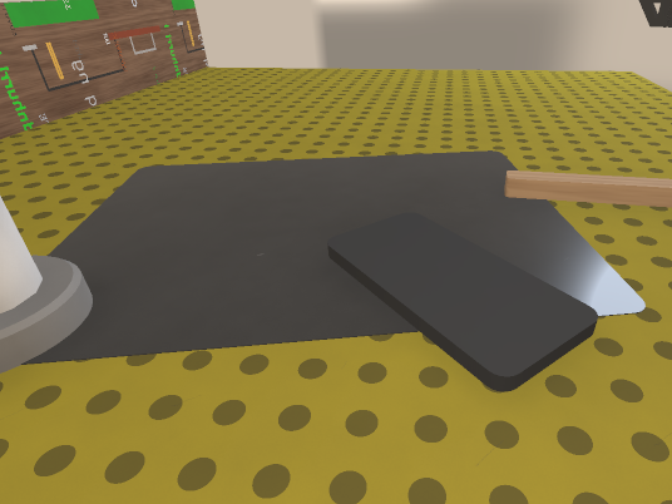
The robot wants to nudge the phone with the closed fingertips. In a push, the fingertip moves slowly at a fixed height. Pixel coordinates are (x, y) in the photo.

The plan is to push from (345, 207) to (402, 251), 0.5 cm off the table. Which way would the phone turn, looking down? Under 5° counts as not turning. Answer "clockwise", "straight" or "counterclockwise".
straight
